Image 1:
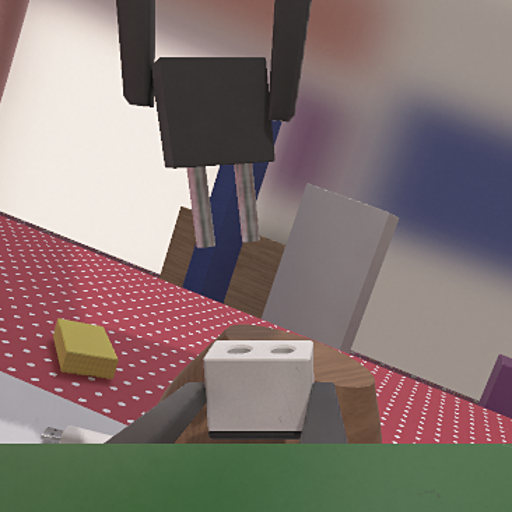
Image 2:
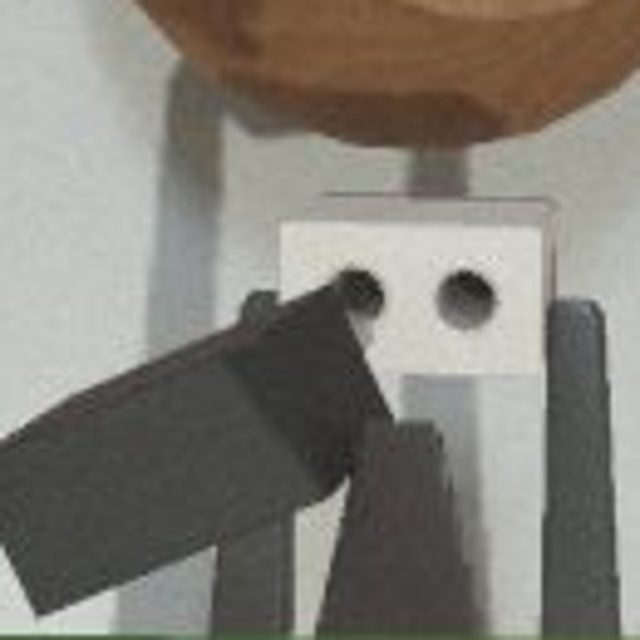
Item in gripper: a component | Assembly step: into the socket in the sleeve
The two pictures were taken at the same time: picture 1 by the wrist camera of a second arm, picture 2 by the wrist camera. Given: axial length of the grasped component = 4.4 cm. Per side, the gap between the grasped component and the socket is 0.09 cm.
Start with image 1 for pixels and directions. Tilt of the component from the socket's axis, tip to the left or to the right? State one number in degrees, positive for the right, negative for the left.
+3

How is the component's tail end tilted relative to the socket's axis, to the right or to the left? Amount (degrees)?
3 degrees left

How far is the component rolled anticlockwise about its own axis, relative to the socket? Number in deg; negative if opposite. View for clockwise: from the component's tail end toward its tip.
+25

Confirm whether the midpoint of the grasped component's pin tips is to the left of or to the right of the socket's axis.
left

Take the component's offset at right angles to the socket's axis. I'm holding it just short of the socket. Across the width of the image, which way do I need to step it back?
To the right.

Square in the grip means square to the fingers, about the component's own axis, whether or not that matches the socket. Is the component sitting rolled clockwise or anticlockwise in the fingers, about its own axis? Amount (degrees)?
25 degrees anticlockwise
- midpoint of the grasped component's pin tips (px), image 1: [229, 243]
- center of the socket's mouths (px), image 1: [260, 349]
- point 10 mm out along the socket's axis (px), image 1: [258, 314]
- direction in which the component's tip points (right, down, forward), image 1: [0.06, 0.96, 0.29]
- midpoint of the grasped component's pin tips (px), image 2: [292, 359]
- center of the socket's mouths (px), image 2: [408, 300]
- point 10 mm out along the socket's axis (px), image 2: [395, 317]
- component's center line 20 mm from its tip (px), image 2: [233, 407]
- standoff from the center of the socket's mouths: 29 mm
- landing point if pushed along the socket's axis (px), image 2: [344, 303]
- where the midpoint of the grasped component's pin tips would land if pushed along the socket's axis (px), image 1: [234, 349]
